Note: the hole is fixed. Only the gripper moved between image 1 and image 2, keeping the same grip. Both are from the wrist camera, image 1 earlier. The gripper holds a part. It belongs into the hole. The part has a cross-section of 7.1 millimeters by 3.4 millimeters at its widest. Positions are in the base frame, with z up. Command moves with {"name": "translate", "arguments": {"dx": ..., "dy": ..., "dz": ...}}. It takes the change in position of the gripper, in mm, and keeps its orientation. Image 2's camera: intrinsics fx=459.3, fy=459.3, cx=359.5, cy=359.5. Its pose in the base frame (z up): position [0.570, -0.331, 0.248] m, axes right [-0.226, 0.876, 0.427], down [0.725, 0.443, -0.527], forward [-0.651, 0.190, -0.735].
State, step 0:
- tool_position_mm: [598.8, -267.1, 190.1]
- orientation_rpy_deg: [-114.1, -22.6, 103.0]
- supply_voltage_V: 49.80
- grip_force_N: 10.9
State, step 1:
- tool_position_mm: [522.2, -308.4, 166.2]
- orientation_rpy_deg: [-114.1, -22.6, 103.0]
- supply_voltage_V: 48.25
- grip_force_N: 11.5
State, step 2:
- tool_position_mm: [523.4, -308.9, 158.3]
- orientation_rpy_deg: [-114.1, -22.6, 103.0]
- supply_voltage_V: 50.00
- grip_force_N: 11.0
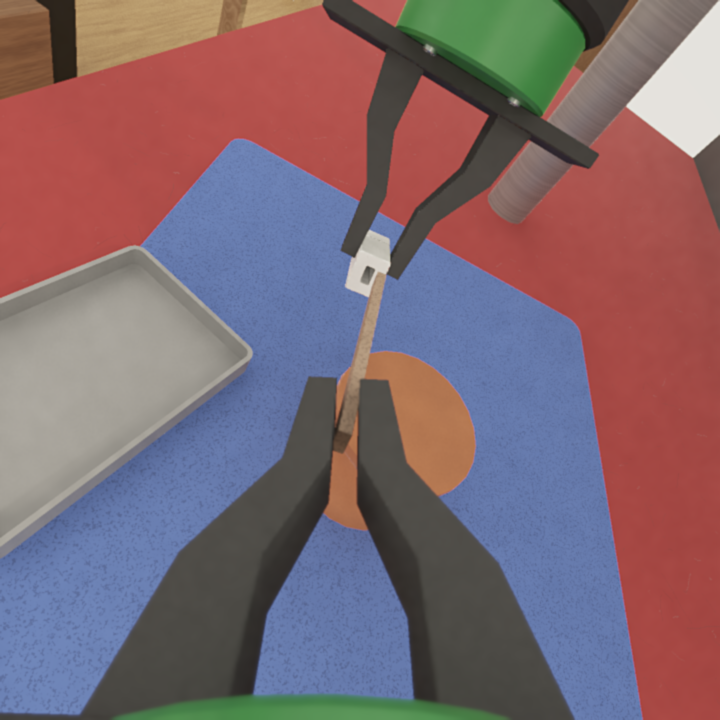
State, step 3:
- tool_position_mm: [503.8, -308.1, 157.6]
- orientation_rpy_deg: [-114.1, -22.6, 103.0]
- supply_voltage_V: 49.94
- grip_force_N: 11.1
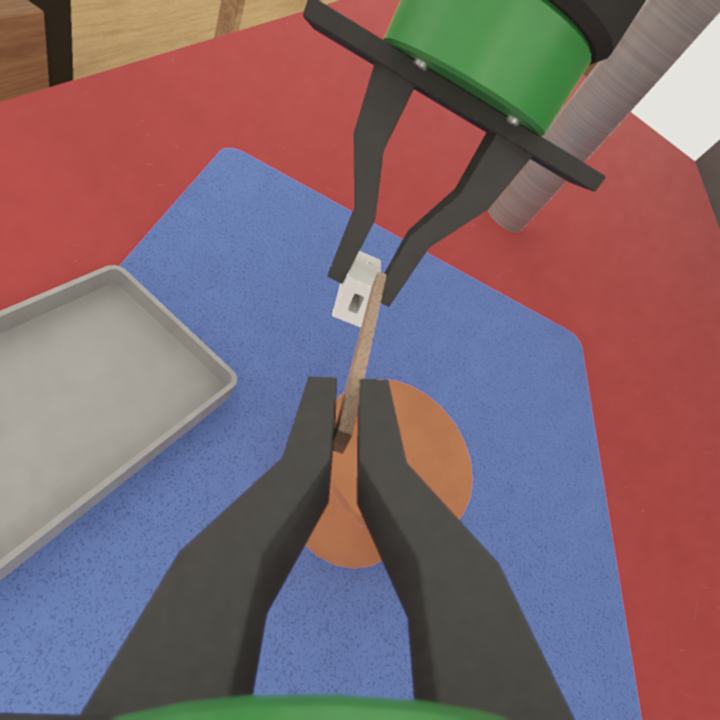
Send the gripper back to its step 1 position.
{"name": "translate", "arguments": {"dx": 18.4, "dy": -0.3, "dz": 8.6}}
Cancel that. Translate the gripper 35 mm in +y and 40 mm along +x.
{"name": "translate", "arguments": {"dx": 40.0, "dy": 35.0, "dz": 0.0}}
